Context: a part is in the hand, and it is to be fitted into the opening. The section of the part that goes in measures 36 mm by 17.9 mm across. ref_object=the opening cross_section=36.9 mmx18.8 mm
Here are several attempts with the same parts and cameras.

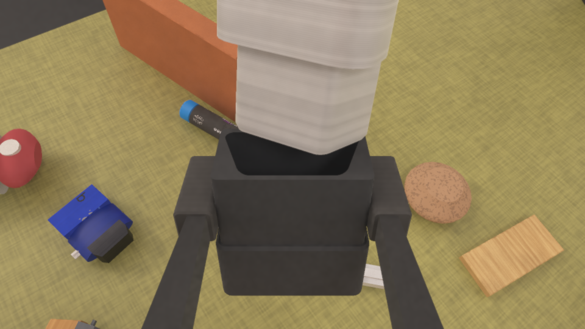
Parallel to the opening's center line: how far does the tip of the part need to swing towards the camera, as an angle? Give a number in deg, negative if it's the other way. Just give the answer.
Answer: -8.7
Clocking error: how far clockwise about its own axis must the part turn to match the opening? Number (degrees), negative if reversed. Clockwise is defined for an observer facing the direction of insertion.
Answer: -26.9
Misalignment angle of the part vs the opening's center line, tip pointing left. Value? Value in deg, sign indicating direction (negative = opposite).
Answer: 5.3

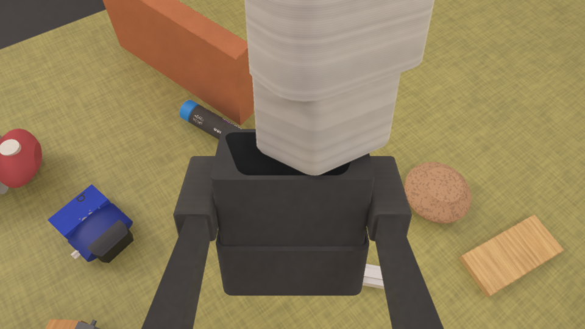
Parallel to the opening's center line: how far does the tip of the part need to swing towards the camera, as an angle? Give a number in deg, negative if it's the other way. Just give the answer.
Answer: 0.0
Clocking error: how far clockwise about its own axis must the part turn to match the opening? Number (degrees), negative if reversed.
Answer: 33.7
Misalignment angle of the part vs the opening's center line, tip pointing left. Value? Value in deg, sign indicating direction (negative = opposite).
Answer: 0.0

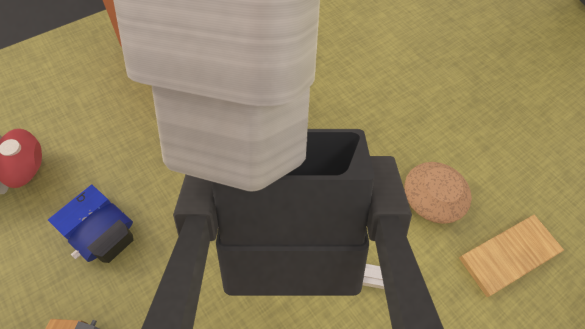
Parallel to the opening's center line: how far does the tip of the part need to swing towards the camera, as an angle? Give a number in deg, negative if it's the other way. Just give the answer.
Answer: -5.9
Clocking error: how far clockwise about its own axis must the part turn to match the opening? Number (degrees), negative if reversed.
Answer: -21.4
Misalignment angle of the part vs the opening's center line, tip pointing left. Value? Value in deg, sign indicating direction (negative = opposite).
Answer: 2.6
